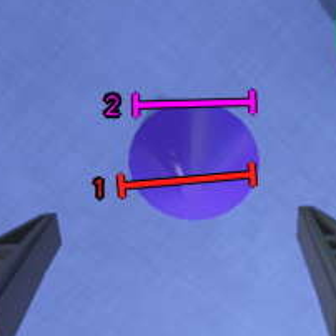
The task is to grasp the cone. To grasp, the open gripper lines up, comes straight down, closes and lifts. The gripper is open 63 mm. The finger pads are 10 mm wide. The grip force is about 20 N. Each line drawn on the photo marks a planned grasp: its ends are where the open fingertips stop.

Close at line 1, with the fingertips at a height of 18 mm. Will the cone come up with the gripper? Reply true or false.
false
